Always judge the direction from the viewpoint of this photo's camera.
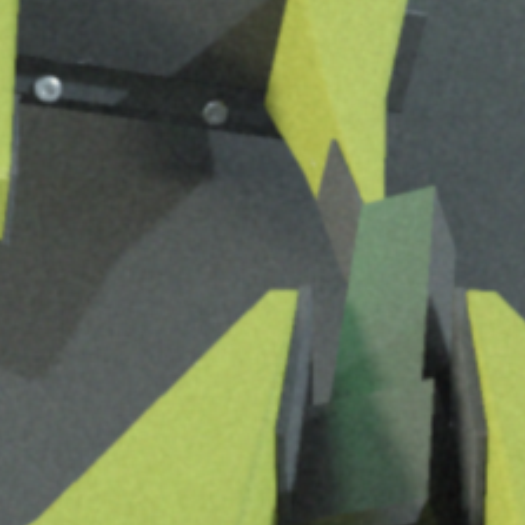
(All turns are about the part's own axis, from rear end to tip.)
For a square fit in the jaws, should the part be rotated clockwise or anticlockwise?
Clockwise
